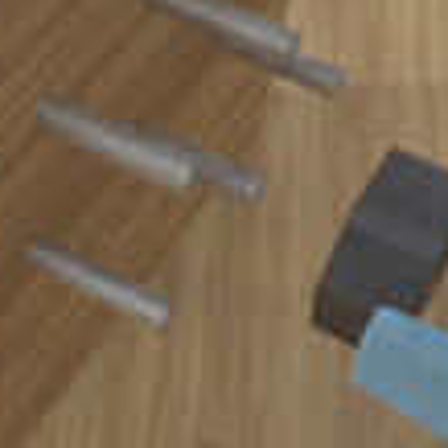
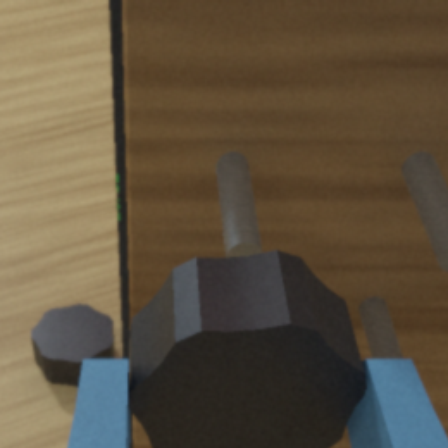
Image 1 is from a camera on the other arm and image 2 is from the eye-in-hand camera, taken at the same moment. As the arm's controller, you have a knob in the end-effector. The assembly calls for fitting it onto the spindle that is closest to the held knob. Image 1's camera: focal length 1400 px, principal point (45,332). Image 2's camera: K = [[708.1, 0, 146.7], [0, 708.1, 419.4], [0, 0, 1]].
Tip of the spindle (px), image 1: (193,179)
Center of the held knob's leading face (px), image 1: (354,234)
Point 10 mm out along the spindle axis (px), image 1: (245,204)
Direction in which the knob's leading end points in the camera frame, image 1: [-0.85, -0.45, 0.29]
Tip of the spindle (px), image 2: (244,257)
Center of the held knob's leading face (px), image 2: (237,334)
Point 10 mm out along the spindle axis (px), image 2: (249,294)
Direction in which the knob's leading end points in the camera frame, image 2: [0.00, -0.78, 0.63]
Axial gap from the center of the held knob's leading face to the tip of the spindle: 29.6 mm
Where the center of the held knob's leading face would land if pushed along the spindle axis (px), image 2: (223,212)
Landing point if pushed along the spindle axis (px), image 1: (186,156)
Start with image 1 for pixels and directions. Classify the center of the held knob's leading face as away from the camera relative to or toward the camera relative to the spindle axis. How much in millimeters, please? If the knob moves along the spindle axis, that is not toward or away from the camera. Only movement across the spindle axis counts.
Toward, 10.1 mm
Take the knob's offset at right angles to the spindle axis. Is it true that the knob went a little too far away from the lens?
No
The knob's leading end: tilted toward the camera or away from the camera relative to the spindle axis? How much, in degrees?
0 degrees
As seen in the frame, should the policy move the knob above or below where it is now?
Below
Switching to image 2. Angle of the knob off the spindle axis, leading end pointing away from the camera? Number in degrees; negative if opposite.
0
